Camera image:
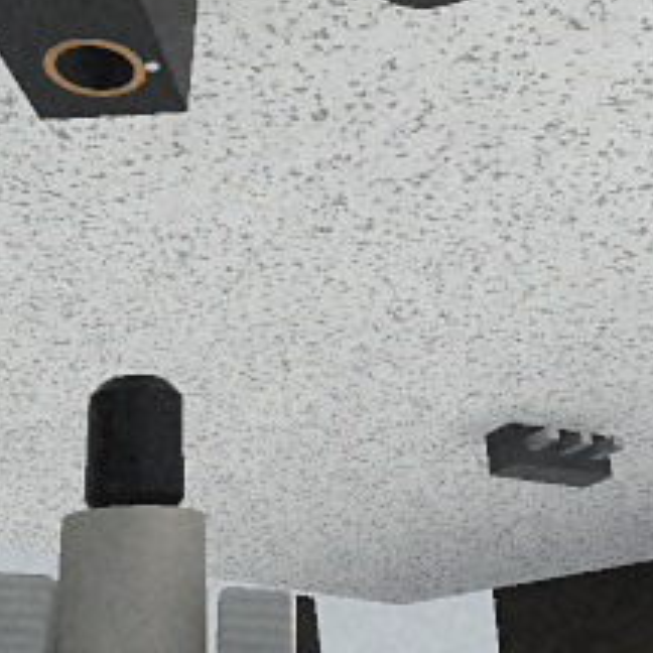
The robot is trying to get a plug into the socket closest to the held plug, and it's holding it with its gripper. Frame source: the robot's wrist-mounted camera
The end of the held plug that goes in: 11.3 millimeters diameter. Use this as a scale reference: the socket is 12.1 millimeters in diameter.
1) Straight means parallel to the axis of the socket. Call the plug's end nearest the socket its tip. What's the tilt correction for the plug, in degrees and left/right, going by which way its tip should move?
5° right
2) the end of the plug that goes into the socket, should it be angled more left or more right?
right
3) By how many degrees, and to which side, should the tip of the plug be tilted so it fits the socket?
5° to the right
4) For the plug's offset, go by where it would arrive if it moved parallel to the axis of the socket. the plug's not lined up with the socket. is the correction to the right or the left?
to the left
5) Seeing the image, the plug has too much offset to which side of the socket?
The right
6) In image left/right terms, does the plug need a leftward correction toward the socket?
Yes
